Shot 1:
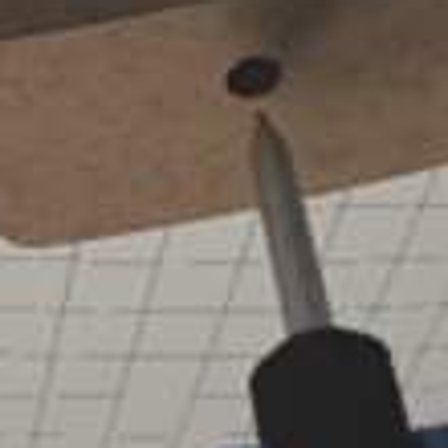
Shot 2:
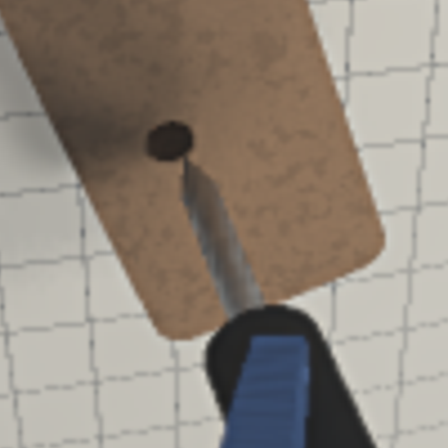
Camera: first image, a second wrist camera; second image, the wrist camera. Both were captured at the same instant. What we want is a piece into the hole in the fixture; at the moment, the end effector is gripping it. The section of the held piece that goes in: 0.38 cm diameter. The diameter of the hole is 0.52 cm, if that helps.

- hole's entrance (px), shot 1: x=254, y=79
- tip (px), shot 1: x=259, y=111
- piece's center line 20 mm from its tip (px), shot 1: x=297, y=275
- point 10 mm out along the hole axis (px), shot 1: x=272, y=153
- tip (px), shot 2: x=186, y=159
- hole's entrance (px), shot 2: x=170, y=143
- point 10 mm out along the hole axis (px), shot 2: x=191, y=199
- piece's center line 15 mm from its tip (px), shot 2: x=221, y=247
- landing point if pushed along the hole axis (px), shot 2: x=179, y=141
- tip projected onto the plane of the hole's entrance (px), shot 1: x=253, y=87
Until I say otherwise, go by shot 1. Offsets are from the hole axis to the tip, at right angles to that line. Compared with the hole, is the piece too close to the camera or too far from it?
Too far
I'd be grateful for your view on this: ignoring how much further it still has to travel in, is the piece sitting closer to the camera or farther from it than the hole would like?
farther
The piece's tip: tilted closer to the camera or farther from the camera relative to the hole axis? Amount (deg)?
0.0°
